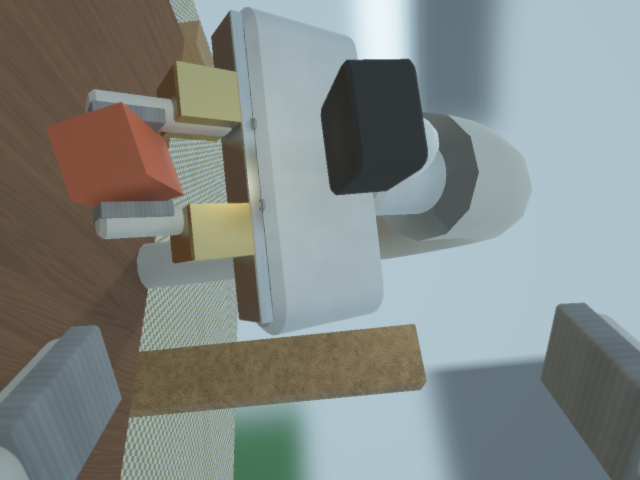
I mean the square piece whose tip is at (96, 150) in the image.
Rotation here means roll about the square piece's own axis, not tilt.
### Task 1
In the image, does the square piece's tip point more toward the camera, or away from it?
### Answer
toward
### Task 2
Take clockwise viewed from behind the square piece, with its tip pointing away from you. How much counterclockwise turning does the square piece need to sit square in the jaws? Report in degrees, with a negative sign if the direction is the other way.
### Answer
14
